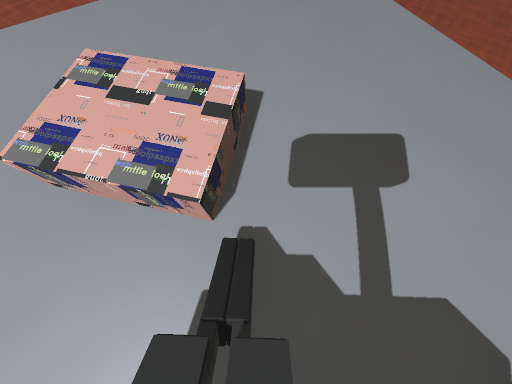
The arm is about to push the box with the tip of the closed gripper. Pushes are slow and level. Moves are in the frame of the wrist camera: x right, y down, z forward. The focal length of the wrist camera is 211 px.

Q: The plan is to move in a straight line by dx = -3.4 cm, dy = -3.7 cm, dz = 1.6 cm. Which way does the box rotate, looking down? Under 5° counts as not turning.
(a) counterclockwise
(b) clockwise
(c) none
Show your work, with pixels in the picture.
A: The push goes from [238, 249] to [183, 179].
In the picture, it goes mostly up.
The center of mass is at [146, 130]. Projected to the push's height, it's at [148, 134].
The push's line passes through the center of mass.
Pushing up, through the center of mass, slides it with almost no turn.
Answer: c

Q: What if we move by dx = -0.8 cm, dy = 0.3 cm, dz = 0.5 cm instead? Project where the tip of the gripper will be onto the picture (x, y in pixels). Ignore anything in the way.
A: [224, 251]

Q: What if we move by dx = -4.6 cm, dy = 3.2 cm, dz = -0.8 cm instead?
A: [140, 319]

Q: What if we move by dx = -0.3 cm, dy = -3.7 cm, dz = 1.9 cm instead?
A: [236, 179]

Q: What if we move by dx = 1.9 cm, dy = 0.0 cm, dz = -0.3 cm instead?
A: [275, 250]

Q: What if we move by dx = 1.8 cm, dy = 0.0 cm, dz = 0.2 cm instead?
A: [272, 247]
